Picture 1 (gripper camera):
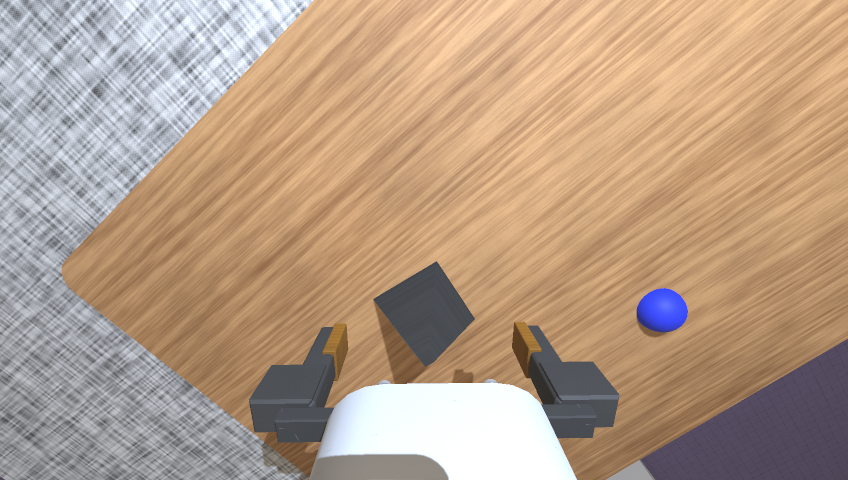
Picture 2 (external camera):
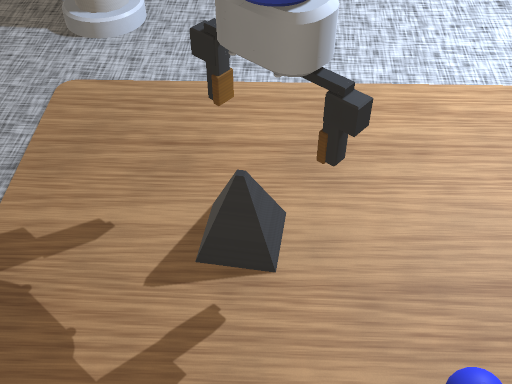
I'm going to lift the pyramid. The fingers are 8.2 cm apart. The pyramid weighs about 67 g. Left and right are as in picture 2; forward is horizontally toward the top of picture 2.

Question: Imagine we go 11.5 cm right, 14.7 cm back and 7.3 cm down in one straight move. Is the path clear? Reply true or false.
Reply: true
